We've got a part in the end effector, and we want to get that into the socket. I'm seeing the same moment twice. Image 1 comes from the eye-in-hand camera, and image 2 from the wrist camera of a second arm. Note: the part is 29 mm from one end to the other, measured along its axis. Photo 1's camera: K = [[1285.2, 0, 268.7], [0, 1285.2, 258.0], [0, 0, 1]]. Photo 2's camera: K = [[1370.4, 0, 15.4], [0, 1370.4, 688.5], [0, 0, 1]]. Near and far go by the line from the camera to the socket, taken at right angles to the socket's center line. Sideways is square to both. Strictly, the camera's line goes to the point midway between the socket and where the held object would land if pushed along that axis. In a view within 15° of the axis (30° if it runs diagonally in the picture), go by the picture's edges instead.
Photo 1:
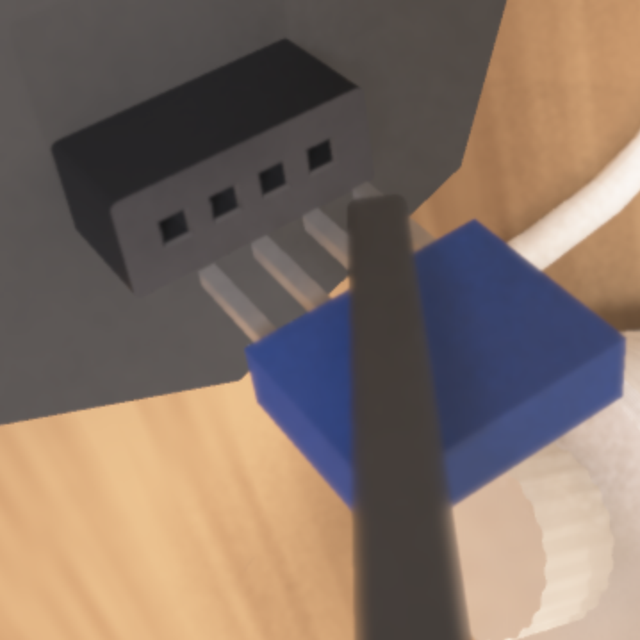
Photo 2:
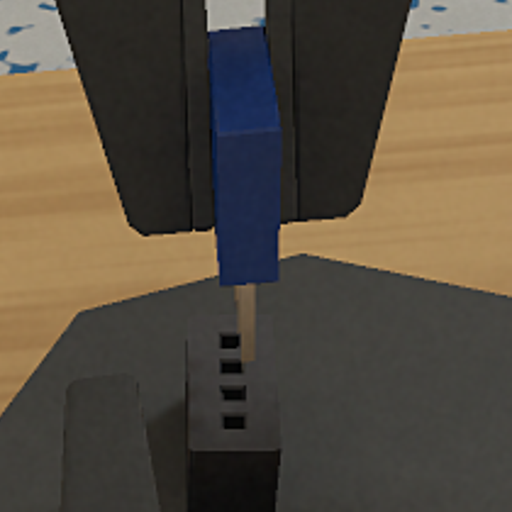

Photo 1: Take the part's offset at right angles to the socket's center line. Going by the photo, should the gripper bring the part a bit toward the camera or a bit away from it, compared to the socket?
A bit away from the camera, 1.3 mm.
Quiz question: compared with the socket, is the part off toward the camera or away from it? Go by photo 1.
Toward it
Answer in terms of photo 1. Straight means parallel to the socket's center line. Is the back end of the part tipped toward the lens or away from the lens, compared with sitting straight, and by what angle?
Away from the lens, 2.9°
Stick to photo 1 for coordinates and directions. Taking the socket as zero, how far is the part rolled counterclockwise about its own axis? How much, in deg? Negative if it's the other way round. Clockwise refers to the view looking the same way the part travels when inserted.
1.8
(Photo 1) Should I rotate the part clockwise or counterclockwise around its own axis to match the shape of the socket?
clockwise
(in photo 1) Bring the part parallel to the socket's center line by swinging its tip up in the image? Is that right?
no
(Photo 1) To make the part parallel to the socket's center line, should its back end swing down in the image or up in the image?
up
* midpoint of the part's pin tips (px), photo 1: (285, 232)
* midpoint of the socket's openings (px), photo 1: (250, 191)
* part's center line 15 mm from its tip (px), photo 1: (392, 333)
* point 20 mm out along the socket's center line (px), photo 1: (382, 305)
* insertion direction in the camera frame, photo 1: [-0.52, -0.48, 0.71]
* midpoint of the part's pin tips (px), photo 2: (243, 316)
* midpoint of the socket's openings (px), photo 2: (232, 379)
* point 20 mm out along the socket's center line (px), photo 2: (241, 230)
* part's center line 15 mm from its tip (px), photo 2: (242, 199)
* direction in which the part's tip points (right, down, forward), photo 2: [0.13, 0.63, 0.76]
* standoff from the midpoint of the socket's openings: 8.0 mm
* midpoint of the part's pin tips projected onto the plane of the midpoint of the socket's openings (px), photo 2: (239, 373)
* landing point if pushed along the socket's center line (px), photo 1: (237, 189)
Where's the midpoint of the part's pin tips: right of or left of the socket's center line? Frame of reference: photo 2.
right
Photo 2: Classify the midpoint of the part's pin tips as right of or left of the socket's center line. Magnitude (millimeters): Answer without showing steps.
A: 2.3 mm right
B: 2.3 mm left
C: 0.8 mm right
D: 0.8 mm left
C
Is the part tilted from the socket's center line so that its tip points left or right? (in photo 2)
right
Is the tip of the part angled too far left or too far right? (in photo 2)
Too far right
